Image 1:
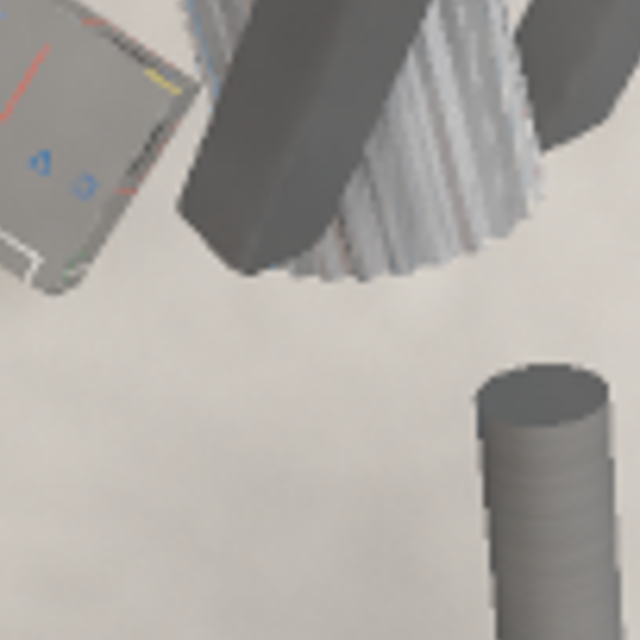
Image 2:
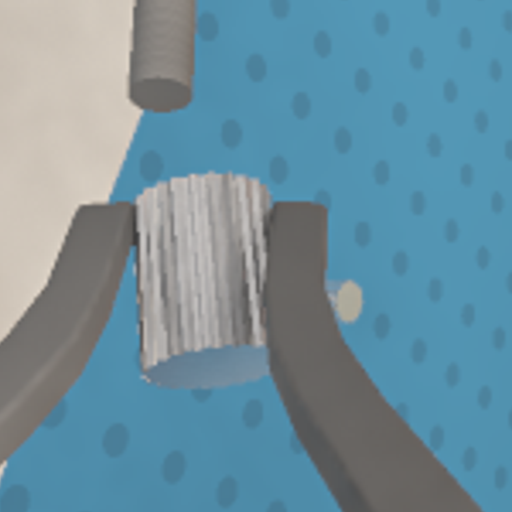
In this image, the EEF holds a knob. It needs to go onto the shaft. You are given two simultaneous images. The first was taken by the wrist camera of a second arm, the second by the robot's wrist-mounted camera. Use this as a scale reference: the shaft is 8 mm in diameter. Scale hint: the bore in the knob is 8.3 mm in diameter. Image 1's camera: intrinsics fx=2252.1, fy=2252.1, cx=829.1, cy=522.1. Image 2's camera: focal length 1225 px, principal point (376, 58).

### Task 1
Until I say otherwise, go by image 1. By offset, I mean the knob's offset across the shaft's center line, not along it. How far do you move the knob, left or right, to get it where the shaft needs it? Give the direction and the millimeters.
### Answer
7 mm right

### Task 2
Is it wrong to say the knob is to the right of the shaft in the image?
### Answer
Yes

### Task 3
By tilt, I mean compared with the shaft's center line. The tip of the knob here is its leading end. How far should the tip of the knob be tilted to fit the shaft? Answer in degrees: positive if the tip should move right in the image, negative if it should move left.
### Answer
-8°

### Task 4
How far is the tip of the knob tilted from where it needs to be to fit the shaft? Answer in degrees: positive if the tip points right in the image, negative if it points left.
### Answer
+8°
